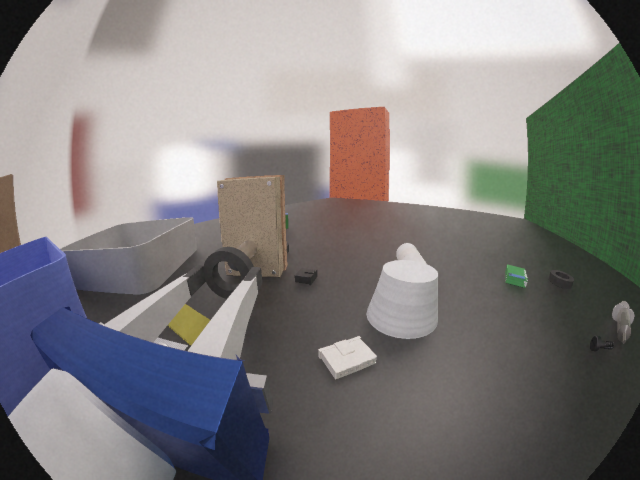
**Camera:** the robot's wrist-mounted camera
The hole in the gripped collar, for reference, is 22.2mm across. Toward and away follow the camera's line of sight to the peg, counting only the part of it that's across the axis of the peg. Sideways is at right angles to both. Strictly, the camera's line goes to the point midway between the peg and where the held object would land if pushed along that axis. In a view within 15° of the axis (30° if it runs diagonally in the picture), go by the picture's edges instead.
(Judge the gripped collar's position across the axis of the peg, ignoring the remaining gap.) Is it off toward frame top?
No
